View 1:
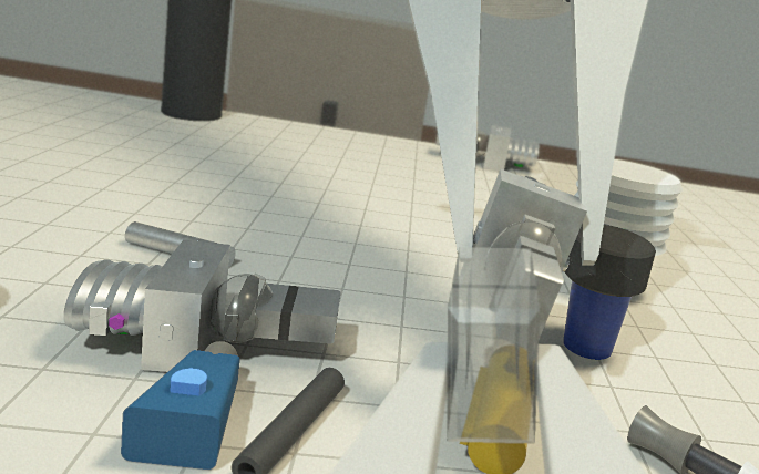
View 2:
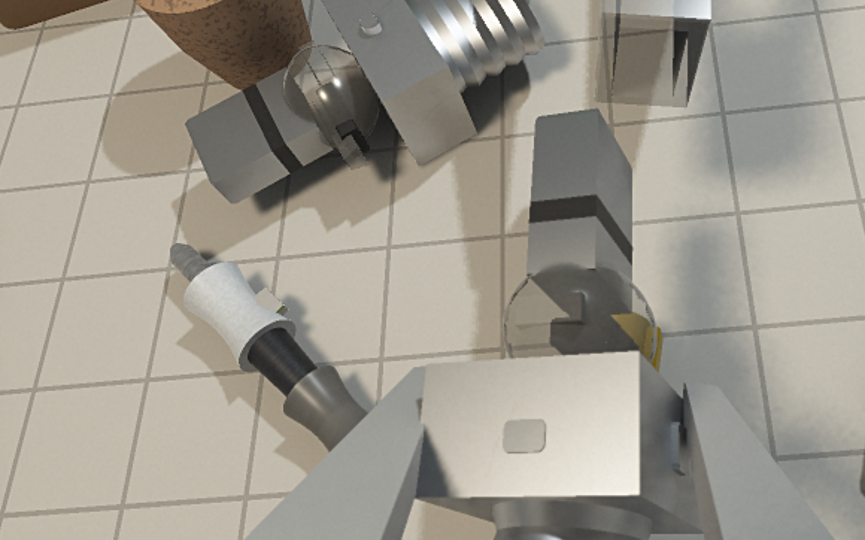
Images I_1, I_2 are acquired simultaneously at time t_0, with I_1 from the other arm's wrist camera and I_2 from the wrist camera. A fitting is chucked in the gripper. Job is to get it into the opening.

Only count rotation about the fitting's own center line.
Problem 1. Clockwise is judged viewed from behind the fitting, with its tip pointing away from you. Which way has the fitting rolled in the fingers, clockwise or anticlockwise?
anticlockwise
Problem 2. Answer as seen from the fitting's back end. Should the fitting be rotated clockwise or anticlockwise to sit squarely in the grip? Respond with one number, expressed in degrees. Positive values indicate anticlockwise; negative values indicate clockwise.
-19
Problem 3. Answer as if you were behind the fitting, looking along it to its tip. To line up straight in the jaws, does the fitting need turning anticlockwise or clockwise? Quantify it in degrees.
clockwise, 19°
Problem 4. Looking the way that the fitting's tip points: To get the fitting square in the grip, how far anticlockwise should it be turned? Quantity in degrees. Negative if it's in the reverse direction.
-19
